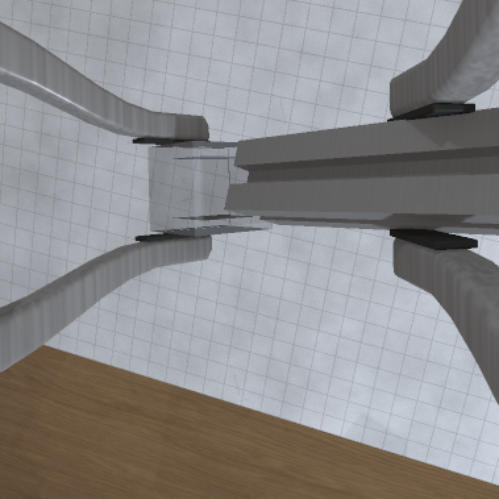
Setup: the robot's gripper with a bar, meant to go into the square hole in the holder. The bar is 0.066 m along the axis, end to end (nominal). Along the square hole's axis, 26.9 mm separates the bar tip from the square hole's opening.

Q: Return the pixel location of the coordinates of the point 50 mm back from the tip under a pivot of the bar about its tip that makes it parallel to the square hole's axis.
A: [449, 180]
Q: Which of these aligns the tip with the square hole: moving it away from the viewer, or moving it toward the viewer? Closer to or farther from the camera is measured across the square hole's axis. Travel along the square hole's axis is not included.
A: Away
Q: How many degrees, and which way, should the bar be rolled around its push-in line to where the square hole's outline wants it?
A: 16° counterclockwise.
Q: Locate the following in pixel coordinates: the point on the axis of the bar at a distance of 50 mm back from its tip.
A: [457, 177]
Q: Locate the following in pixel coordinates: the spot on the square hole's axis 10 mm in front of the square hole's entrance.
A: [256, 187]
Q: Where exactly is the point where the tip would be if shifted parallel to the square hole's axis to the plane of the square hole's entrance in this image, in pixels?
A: [197, 185]
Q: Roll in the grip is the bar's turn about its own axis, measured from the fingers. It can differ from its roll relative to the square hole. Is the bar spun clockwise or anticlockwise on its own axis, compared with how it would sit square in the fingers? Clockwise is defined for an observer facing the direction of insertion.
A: Clockwise
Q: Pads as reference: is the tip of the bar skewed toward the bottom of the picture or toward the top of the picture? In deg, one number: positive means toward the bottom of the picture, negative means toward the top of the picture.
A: 1
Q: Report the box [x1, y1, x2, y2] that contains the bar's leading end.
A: [223, 140, 290, 224]
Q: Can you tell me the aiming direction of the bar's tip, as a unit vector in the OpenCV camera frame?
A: [-0.71, 0.02, 0.70]
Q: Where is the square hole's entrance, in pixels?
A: [234, 187]
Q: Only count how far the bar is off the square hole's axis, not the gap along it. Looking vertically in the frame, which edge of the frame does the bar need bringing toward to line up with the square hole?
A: The bottom edge
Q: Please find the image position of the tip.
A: [259, 184]
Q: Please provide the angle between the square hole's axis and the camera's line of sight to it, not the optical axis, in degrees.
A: 33 degrees
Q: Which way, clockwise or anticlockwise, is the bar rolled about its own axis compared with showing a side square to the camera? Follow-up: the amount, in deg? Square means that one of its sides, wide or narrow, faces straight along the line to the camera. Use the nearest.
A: Clockwise, 17 degrees
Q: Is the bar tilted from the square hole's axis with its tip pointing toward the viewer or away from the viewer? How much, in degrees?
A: Toward, 2 degrees
